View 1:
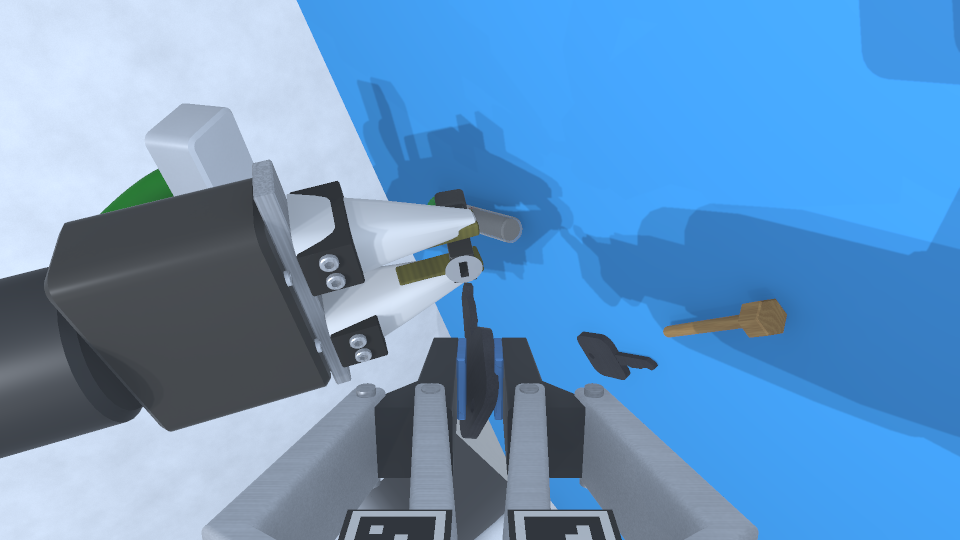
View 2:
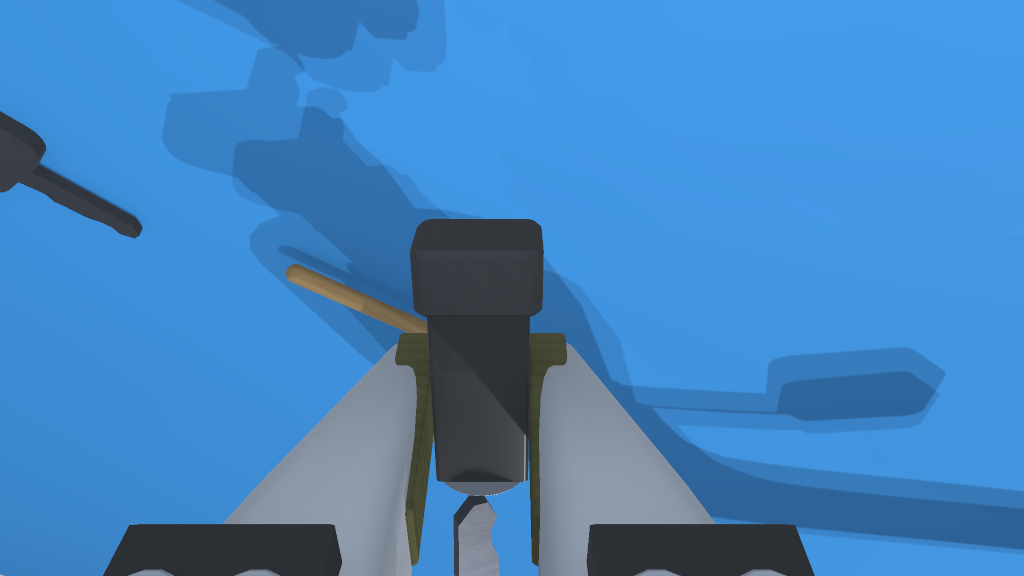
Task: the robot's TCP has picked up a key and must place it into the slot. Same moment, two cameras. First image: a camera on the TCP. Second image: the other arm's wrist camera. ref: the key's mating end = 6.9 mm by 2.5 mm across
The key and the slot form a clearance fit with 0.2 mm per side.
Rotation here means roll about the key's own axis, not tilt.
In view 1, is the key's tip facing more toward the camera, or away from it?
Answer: away
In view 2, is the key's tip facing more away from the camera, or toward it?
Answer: toward
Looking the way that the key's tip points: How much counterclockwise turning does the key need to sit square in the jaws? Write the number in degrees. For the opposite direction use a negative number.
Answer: 17
